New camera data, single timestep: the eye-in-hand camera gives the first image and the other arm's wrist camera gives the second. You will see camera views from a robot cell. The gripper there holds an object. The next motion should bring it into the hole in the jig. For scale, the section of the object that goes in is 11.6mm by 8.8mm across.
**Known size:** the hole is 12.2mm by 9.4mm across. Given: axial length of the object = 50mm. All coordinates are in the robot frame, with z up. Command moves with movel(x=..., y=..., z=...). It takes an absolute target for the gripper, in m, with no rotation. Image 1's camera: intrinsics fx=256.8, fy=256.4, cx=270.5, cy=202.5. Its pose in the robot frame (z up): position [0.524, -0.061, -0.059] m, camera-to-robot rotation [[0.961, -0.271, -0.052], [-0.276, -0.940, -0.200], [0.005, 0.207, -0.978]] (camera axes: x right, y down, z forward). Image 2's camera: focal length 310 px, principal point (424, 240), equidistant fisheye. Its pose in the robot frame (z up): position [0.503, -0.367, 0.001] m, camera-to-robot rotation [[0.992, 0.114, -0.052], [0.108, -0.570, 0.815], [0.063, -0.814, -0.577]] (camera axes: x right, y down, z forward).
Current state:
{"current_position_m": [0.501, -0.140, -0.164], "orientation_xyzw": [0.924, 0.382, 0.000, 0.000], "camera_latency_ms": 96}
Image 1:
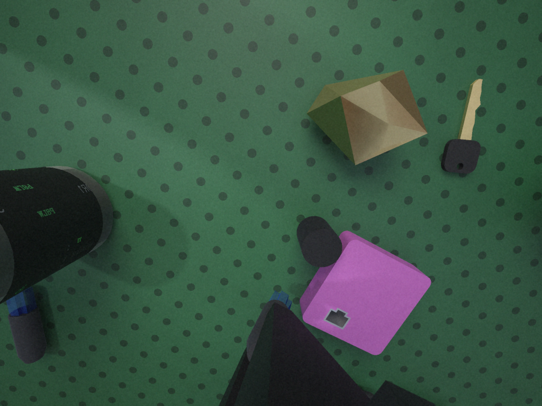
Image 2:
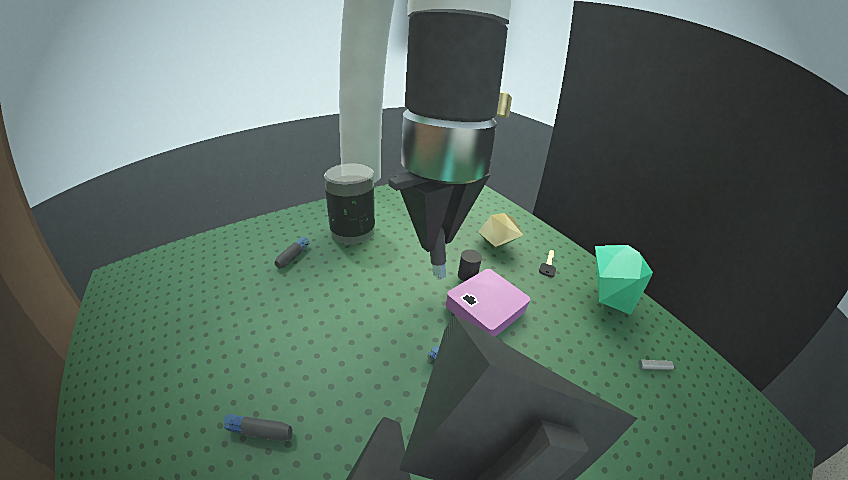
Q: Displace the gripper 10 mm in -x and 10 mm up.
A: movel(x=0.491, y=-0.140, z=-0.154)
